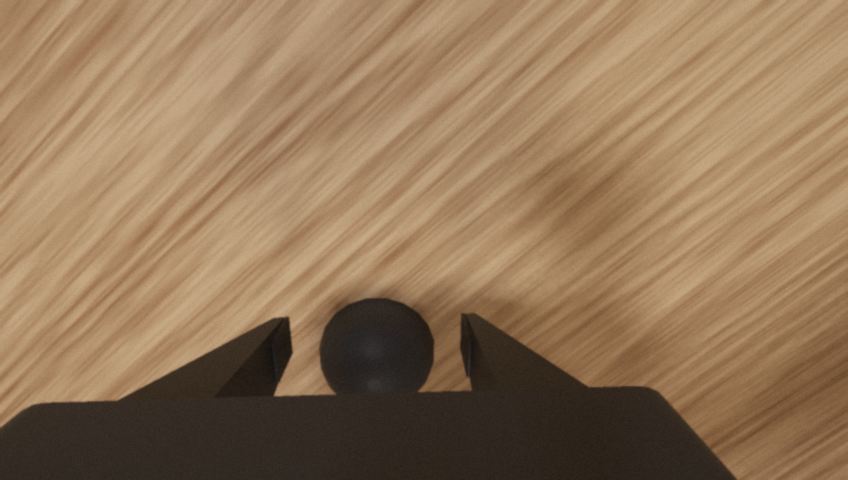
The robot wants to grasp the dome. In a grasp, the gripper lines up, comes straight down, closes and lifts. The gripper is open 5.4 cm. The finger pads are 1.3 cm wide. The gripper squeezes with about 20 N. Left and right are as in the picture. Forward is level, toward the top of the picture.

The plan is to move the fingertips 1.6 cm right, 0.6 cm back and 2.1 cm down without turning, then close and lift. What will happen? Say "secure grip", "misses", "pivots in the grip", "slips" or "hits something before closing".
hits something before closing

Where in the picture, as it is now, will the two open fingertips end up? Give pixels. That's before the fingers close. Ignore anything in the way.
(349, 319) and (494, 315)

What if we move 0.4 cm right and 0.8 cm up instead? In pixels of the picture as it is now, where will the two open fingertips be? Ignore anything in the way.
(297, 346) and (475, 342)

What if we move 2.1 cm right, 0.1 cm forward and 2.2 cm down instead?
(362, 300) and (508, 297)

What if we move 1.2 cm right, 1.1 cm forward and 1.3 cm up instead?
(319, 323) and (507, 318)

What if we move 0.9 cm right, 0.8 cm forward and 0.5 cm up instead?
(315, 318) and (492, 315)
